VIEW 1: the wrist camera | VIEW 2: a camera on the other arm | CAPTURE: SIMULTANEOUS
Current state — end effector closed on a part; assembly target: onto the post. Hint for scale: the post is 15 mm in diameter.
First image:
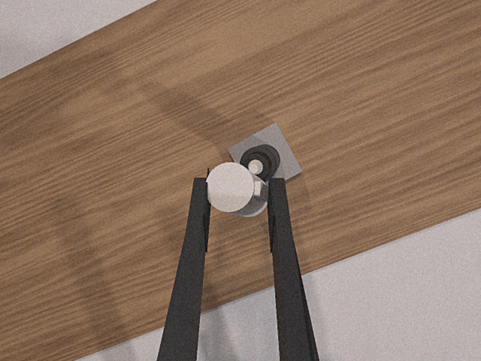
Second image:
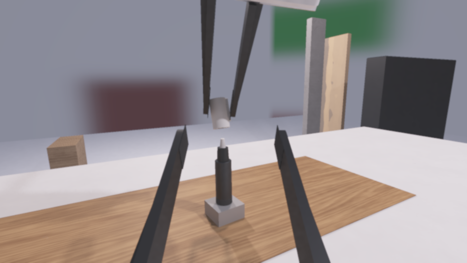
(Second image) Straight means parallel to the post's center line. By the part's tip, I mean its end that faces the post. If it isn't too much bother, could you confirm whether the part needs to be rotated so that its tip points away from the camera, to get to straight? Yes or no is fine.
Yes
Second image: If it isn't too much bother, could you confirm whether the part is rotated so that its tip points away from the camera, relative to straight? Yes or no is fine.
No
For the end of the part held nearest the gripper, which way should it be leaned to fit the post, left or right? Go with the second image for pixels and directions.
right
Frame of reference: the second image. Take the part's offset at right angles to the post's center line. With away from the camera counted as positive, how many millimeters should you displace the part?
11 mm
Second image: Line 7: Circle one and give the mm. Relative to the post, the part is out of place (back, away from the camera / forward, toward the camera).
Forward, toward the camera, 11 mm
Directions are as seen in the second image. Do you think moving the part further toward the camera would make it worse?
Yes
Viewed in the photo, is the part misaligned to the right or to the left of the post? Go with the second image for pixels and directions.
Left
